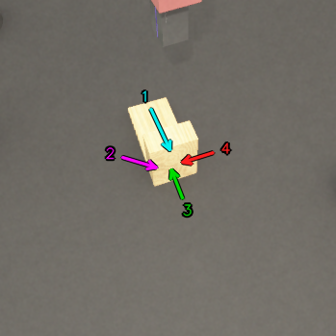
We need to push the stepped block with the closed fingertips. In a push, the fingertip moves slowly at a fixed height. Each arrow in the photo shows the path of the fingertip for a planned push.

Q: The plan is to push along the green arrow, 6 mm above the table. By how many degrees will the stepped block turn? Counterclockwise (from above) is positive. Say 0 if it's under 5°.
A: 0
